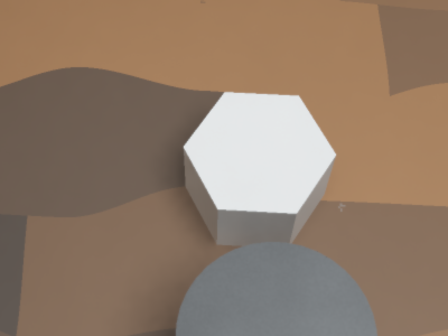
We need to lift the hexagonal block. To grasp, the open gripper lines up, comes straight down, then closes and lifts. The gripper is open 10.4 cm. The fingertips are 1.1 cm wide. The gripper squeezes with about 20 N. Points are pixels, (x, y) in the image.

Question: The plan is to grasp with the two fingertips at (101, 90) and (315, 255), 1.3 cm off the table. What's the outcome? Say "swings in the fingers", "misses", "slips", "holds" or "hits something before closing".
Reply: holds
